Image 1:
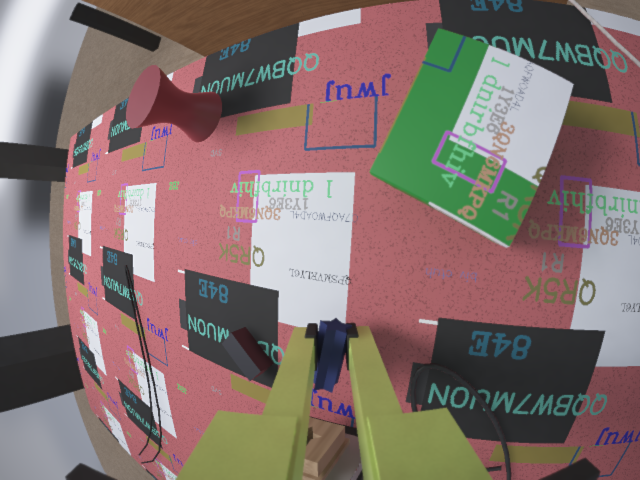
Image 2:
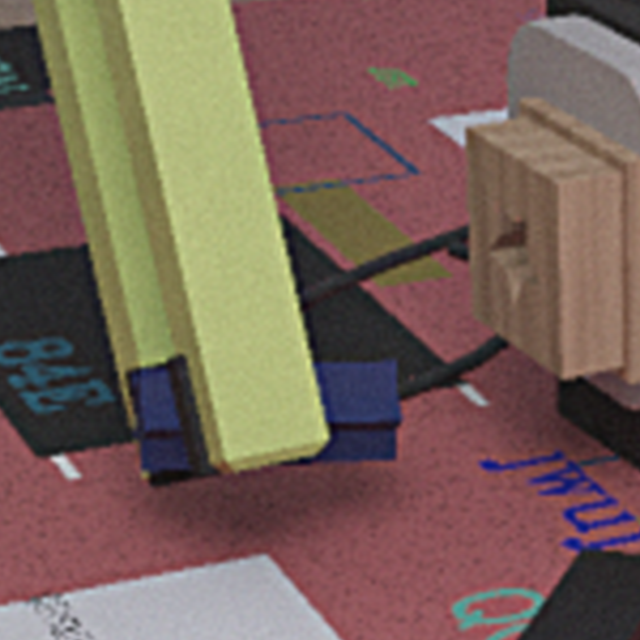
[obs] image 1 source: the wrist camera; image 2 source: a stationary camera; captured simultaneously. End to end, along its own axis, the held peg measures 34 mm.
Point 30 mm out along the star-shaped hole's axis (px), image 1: (301, 382)
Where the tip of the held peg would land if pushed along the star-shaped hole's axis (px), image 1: (324, 414)
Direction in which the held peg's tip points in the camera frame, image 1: [-0.17, 0.97, 0.20]
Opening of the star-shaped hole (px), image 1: (304, 435)
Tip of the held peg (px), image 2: (392, 406)
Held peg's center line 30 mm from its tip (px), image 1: (334, 333)
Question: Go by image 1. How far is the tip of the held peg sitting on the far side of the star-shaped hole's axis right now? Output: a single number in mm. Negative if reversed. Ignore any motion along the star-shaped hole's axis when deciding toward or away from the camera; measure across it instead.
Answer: 17.3
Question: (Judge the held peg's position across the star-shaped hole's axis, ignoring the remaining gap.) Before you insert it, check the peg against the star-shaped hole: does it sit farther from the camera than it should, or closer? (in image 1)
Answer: Farther
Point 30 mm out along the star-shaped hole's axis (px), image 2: (313, 288)
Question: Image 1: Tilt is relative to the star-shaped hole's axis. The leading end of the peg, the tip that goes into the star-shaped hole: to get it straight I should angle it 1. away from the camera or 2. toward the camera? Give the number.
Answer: 2
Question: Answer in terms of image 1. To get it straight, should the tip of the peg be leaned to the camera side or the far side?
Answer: Lean it 11° to the camera side.
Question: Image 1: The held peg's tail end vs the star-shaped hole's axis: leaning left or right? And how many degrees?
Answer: Right, 10°
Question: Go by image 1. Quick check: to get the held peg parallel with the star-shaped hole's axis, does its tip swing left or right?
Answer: Right
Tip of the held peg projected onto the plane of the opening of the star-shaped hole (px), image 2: (516, 380)
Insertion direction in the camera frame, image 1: [0.01, 1.00, 0.02]
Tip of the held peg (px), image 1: (323, 383)
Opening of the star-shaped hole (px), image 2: (513, 251)
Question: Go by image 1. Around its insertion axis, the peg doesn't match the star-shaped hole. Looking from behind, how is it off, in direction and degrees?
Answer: Counter-clockwise by 25°
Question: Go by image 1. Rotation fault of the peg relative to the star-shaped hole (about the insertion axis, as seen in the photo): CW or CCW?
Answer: CCW
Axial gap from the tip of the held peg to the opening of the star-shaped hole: 19.1 mm
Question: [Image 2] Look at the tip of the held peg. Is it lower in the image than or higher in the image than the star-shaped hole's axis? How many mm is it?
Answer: Lower, 18.2 mm
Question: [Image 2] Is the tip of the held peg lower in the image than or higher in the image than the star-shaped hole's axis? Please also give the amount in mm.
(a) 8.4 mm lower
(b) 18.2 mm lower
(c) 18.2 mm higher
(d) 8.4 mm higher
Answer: b
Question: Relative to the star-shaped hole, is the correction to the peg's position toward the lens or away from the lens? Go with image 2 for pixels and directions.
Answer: Toward the lens
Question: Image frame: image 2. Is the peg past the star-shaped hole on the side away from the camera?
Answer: Yes
